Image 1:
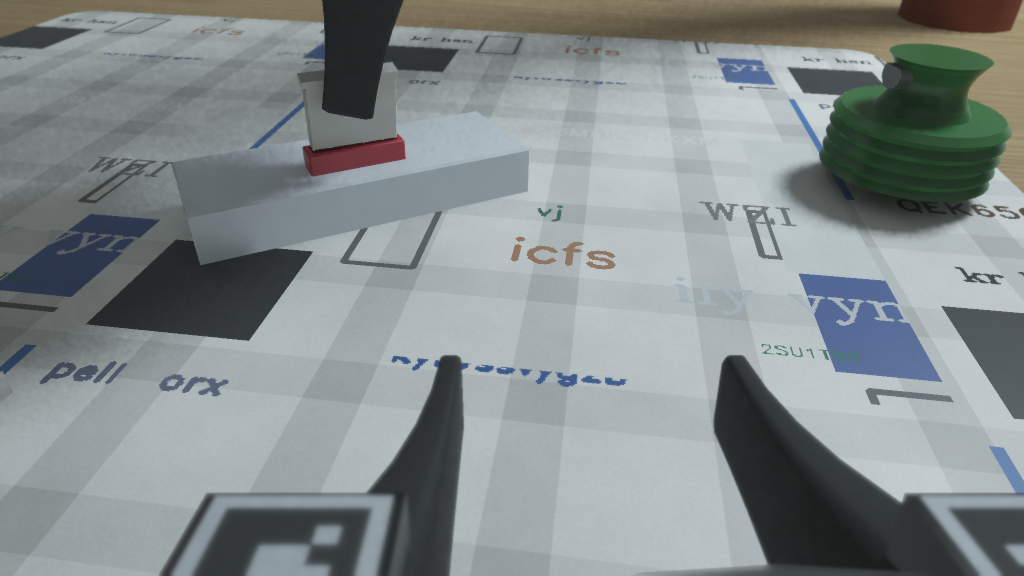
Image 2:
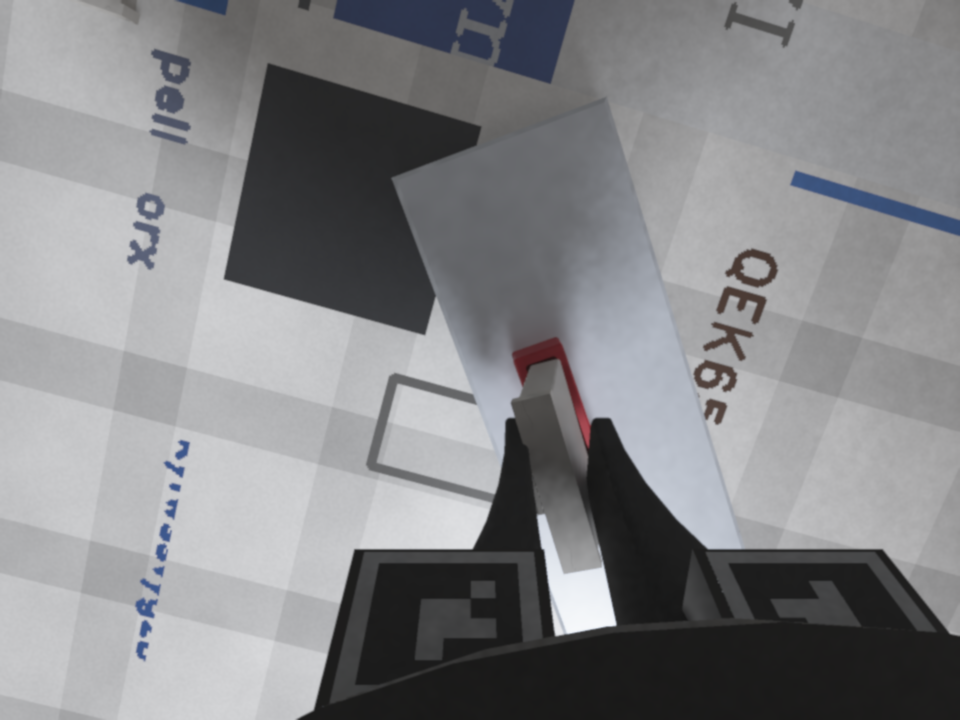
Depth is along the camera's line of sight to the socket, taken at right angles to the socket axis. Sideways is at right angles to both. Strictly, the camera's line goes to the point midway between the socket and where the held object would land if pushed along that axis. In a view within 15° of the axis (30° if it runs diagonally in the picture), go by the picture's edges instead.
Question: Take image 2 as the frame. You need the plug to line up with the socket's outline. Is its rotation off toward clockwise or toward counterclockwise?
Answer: It's off toward clockwise.
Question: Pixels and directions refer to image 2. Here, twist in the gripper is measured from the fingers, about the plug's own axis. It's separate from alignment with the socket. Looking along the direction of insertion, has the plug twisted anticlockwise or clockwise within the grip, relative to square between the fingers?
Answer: anticlockwise
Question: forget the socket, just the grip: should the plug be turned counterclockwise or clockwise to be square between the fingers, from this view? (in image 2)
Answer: clockwise
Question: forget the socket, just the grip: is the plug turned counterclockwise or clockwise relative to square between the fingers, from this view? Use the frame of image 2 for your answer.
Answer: counterclockwise
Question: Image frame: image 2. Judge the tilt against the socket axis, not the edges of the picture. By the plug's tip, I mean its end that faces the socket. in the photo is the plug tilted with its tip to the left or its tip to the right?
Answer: right
